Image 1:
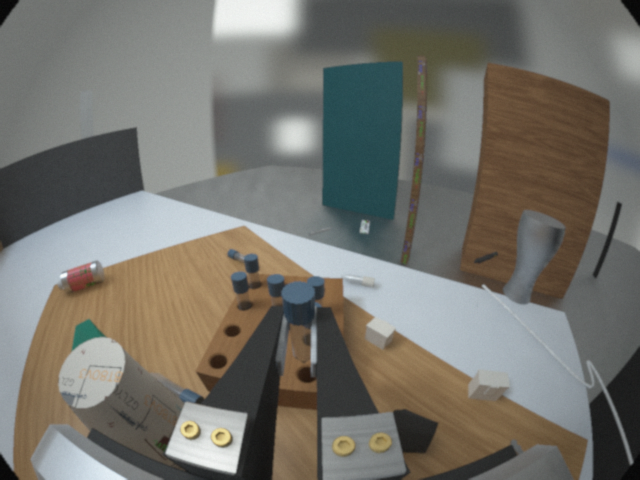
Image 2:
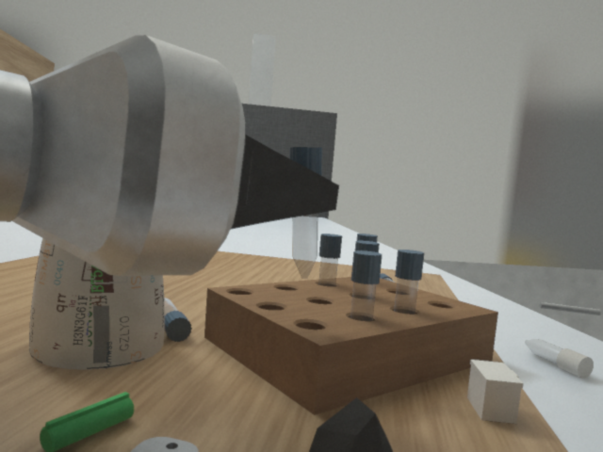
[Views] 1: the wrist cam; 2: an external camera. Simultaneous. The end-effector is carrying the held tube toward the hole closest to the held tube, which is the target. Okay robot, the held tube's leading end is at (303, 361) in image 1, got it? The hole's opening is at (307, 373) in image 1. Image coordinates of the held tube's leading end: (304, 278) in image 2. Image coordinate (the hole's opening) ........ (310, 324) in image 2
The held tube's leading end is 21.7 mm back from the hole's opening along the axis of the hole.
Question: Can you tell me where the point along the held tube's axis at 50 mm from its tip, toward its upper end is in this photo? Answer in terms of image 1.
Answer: (299, 304)

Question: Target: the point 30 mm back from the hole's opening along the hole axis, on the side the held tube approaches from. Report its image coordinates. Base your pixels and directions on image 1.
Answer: (306, 346)

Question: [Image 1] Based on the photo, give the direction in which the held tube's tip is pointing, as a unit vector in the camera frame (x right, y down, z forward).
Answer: [0.00, 0.86, 0.51]

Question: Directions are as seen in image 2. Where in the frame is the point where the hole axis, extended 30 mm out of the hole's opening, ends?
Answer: (316, 259)

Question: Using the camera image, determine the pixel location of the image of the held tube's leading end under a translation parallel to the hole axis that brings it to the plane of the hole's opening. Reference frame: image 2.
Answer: (300, 324)

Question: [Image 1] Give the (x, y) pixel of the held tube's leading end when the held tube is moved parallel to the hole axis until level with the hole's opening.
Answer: (305, 379)

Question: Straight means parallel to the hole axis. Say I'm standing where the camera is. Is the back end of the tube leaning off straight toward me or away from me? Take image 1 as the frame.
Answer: Toward

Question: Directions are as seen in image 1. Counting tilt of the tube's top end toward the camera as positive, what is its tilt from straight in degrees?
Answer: 5.6°

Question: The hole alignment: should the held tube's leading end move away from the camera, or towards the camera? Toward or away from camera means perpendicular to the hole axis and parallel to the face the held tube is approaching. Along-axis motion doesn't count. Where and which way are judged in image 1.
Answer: Away

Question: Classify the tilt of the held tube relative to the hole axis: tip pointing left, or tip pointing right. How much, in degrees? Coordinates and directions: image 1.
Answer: Right, 0.6 deg
